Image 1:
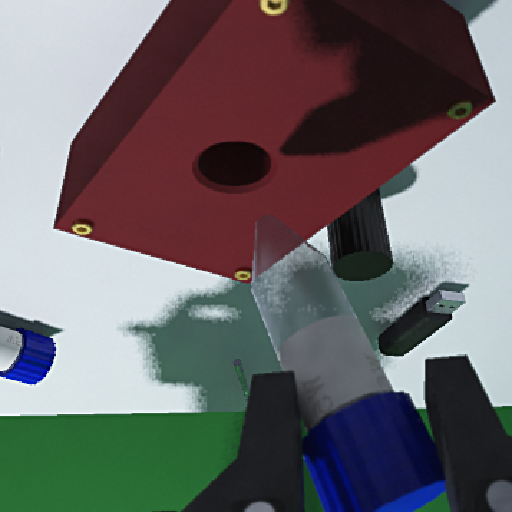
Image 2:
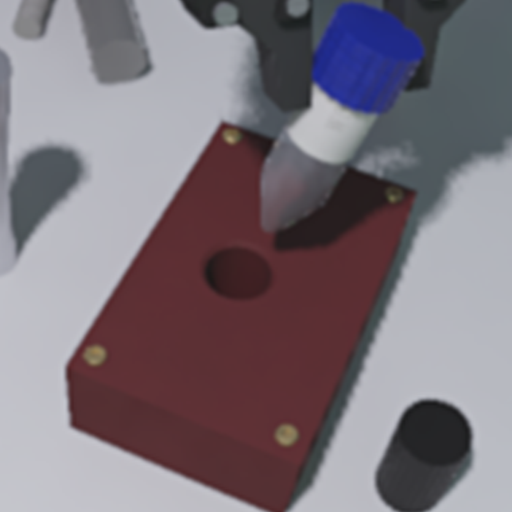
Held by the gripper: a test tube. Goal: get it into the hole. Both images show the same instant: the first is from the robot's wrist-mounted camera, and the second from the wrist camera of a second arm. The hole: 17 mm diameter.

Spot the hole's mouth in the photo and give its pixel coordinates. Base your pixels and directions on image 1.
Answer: (235, 168)
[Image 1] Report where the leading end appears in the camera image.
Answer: (265, 220)
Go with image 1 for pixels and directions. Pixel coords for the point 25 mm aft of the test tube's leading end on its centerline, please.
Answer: (310, 320)
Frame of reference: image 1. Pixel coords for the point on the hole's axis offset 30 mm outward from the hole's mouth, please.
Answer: (236, 287)
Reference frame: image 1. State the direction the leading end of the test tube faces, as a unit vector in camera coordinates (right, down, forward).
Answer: [-0.37, -0.71, 0.60]
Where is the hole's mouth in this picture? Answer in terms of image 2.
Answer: (238, 269)
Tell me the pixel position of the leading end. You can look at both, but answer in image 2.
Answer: (269, 227)
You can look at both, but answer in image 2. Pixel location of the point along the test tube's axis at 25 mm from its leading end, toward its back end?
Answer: (312, 151)
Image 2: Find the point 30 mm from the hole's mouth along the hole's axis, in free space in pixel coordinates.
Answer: (251, 188)
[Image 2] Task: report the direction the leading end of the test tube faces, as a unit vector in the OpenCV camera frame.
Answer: [-0.32, 0.63, 0.71]
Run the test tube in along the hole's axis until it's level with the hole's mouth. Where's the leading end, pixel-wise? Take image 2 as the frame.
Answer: (263, 265)
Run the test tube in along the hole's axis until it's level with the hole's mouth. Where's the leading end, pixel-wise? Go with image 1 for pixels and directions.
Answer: (262, 166)
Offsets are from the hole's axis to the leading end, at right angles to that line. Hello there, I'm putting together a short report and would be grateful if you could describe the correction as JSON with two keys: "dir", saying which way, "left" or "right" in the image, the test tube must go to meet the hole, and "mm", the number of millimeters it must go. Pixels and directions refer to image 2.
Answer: {"dir": "left", "mm": 5.8}
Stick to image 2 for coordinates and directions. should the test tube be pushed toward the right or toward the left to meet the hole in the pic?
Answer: toward the left
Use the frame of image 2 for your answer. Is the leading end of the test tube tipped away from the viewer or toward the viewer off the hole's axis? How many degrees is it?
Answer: toward, 9°
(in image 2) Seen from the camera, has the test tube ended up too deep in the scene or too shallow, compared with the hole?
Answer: Too deep
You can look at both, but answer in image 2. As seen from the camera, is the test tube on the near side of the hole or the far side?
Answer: far
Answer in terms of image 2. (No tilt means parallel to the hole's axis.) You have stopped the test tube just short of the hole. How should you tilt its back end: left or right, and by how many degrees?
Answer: Left, 16°
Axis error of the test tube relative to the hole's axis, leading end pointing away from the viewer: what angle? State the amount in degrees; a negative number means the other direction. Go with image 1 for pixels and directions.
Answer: +3
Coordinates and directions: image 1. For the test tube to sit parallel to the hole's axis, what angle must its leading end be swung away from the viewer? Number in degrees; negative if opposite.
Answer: -3
